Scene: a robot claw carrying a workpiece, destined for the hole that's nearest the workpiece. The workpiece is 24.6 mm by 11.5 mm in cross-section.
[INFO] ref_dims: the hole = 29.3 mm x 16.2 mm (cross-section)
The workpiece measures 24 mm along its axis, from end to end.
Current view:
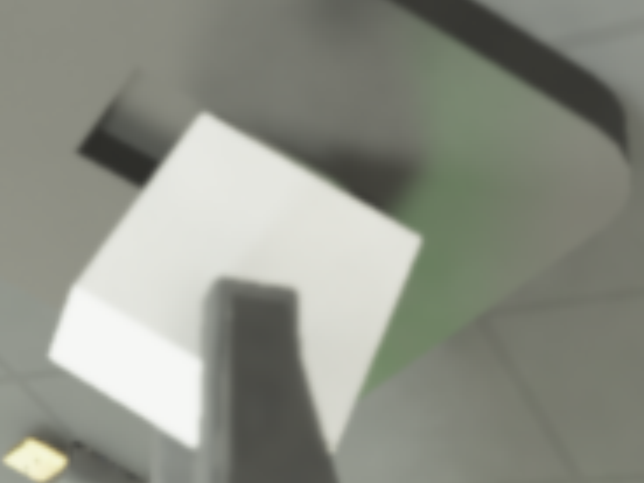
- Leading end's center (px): x=291, y=209
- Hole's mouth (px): x=224, y=179
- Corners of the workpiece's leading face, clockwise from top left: x=203, y=113, x=420, y=238, x=376, y=301, x=174, y=182
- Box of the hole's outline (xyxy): [73, 66, 382, 278]
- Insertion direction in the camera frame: [0.20, -0.59, 0.78]
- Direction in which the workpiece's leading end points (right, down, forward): [0.38, -0.50, 0.78]
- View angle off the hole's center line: 50.0°
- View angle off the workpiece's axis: 49.2°
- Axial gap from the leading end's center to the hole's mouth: 2.6 mm
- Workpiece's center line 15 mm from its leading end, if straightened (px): x=258, y=334
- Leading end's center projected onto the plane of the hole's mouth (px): x=296, y=189

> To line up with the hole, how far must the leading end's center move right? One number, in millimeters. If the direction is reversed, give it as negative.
-7.6

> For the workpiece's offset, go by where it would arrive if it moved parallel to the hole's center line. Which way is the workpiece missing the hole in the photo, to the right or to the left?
It's missing it to the right.

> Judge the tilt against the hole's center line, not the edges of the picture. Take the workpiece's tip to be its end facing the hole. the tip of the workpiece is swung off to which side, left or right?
right

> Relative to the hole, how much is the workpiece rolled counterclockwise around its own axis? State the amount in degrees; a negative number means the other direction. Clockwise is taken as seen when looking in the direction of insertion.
12.1

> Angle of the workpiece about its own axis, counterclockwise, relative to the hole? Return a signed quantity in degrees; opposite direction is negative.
12.1

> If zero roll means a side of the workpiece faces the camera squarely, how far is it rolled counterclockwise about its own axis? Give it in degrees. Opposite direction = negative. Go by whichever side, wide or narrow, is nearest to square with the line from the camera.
0.6

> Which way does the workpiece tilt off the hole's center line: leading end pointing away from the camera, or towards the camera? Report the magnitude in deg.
1.7° away

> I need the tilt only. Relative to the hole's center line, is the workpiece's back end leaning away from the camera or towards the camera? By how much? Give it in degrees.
1.7° towards
